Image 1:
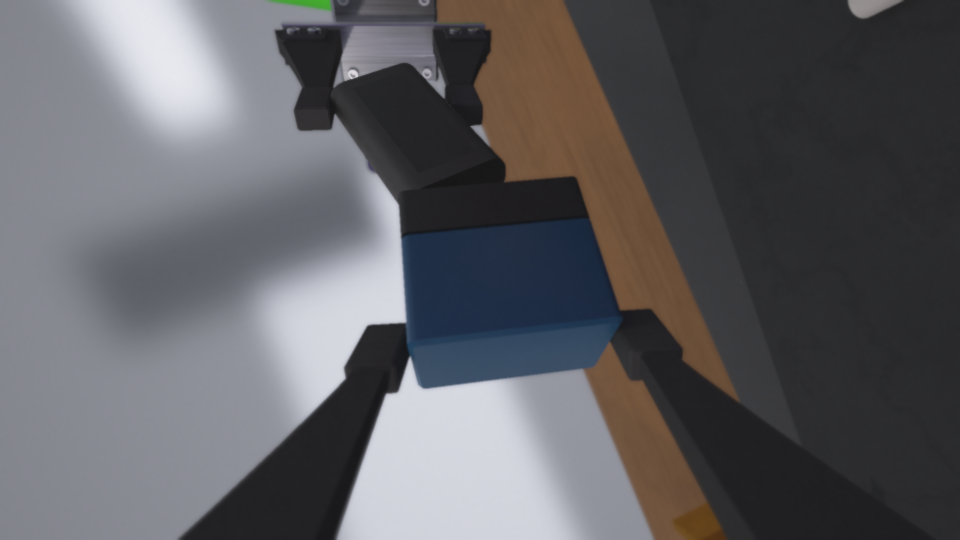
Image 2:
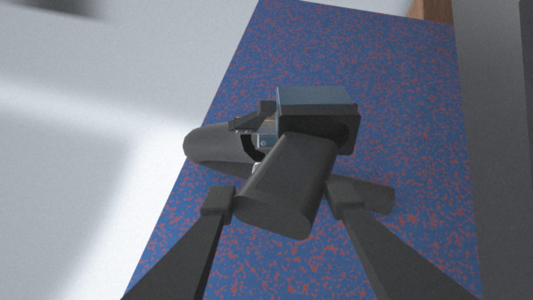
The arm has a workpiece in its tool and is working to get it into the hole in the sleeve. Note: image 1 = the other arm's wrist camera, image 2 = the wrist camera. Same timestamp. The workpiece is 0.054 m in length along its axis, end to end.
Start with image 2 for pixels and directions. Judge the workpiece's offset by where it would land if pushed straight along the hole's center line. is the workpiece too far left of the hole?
yes
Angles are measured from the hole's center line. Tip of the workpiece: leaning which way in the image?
Right
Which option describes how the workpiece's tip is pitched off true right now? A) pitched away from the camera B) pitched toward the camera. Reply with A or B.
A
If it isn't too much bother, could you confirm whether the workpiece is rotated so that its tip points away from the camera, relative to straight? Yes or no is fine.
Yes
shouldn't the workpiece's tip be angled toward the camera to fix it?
yes
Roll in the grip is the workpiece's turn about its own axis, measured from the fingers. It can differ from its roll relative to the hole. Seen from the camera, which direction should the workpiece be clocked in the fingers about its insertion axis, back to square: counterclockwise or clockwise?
counterclockwise
